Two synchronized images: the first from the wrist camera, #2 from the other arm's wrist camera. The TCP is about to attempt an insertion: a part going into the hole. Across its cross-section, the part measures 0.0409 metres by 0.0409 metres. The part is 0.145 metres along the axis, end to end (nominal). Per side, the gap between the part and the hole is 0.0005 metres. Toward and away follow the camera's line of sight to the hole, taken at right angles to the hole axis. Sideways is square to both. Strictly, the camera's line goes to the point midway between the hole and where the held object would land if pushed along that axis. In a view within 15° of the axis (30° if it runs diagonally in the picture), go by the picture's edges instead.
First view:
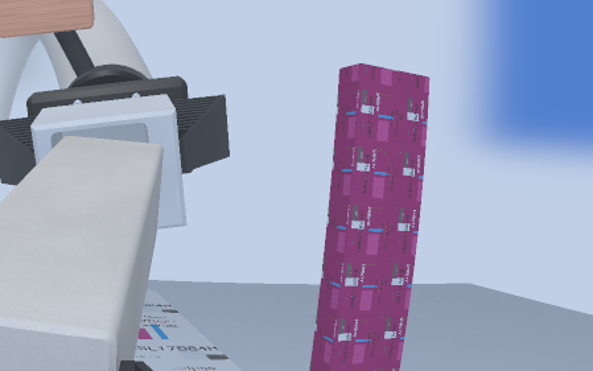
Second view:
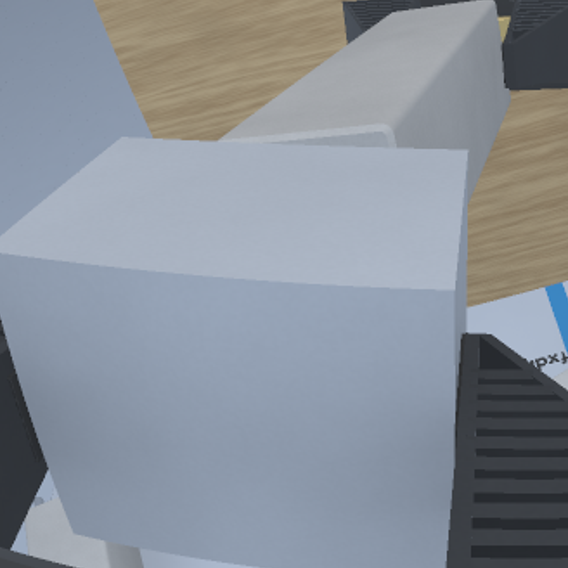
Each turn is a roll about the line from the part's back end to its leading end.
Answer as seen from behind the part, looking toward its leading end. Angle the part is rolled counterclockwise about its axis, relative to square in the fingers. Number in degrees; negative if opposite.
-4
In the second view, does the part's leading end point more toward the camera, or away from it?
Toward
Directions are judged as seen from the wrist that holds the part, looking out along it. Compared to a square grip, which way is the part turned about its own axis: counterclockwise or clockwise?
Clockwise
